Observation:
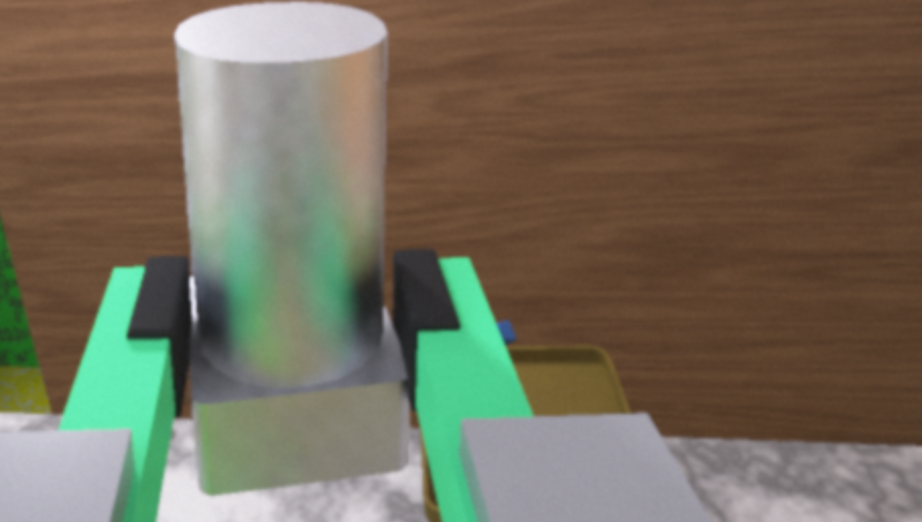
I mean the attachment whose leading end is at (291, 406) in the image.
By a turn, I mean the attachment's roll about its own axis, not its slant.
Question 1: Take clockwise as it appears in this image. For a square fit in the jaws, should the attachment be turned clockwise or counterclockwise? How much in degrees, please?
clockwise, 7 degrees
